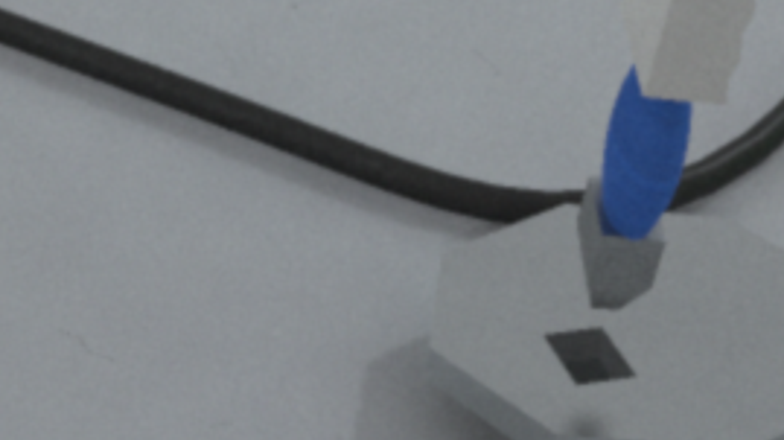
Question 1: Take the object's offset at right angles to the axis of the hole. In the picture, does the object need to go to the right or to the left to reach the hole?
It needs to go to the left.
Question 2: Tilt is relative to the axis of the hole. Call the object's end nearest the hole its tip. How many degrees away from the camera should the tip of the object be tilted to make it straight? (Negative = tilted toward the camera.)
-7°
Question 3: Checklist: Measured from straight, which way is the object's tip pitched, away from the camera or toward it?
The tip is pitched 7° away from the camera.
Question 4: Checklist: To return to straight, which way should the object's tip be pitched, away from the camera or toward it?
The tip should be pitched 7° toward the camera.
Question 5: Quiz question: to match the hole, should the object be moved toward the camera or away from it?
Away from it
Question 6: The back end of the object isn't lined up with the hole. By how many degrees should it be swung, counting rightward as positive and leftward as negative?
-8°
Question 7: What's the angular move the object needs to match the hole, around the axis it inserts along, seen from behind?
13 degrees counterclockwise
